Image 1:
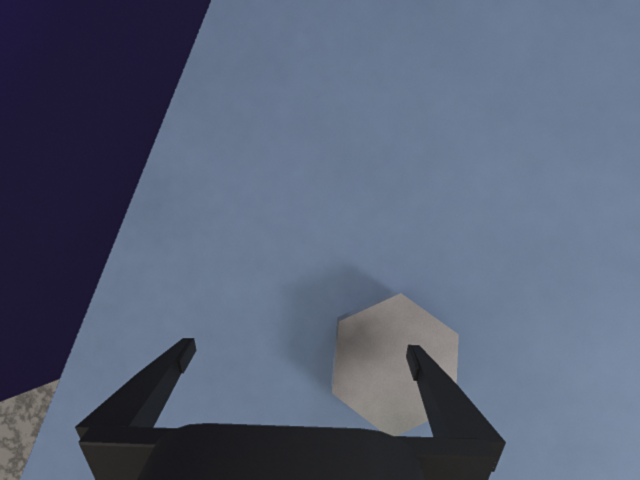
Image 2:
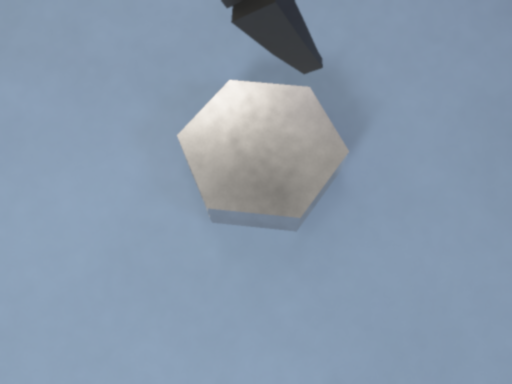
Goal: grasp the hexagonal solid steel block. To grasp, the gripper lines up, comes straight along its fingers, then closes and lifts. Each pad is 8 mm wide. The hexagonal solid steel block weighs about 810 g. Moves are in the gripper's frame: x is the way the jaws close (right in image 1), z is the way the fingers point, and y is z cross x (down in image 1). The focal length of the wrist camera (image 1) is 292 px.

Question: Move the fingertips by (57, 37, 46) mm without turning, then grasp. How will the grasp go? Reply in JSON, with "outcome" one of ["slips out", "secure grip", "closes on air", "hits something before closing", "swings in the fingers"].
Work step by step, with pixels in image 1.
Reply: Open fingertips: (318, 341) and (469, 346)
Their height above the table: 13 mm
Way in: clear.
The fingers overlap it by 10 mm from their tips.
Width at the pads: 77 mm
Once gripped, the pads press on it about 5° from head-on.
Weight: about 810 g
Center of mass: (392, 359)
The pads can hold that.
Answer: {"outcome": "secure grip"}

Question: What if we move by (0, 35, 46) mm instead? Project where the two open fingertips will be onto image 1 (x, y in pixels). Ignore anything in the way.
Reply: (232, 335) and (382, 339)

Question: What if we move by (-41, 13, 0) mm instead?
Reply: (116, 362) and (318, 368)

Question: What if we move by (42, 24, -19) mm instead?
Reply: (280, 419) and (507, 427)

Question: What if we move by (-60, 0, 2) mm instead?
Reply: (74, 336) and (278, 342)

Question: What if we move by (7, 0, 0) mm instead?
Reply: (210, 344) and (421, 350)

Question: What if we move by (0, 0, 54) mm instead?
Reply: (231, 283) and (385, 287)

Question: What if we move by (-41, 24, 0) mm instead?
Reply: (121, 378) and (317, 384)

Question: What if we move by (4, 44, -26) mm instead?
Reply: (196, 462) and (417, 470)
